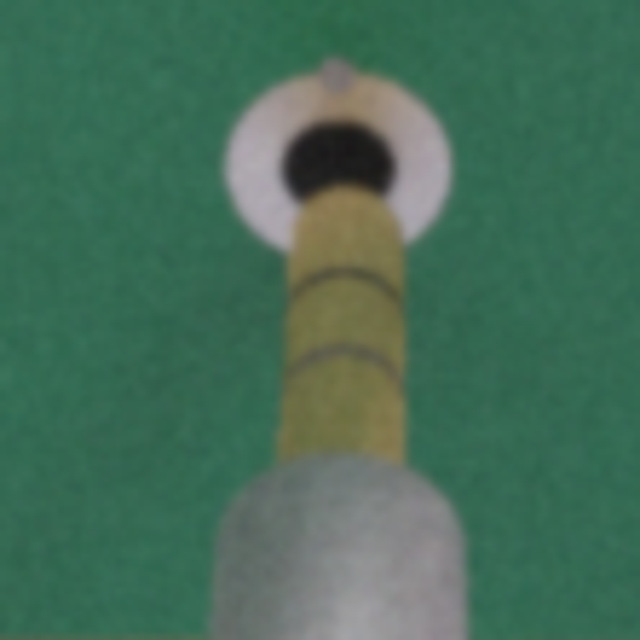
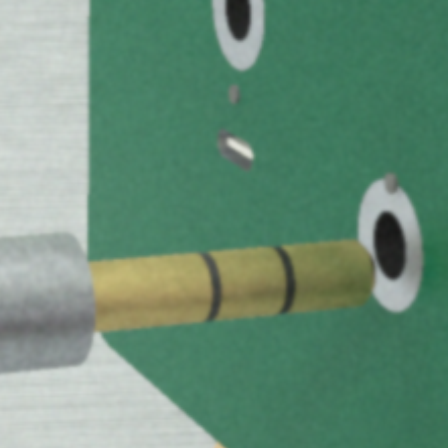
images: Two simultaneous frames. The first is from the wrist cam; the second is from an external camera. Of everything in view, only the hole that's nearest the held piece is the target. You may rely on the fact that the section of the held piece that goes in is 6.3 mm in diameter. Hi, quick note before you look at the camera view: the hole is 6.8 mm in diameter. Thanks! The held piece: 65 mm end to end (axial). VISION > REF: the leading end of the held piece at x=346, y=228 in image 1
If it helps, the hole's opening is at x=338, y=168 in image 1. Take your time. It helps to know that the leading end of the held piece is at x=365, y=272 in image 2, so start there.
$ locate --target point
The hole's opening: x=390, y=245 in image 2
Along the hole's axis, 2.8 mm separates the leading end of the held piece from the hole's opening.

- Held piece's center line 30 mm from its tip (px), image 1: x=340, y=554
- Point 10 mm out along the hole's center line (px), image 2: x=296, y=257
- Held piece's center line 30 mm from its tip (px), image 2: x=70, y=299
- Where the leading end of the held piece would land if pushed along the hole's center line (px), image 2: x=391, y=268
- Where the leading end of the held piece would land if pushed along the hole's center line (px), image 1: x=347, y=201
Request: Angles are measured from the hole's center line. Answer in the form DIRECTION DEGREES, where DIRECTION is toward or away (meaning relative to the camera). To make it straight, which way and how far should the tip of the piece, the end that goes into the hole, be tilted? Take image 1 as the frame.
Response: toward 2
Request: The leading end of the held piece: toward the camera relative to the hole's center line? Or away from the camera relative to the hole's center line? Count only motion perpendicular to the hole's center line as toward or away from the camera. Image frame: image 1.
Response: Away
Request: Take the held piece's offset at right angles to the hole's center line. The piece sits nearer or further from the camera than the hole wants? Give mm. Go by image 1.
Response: Further, 2.2 mm.
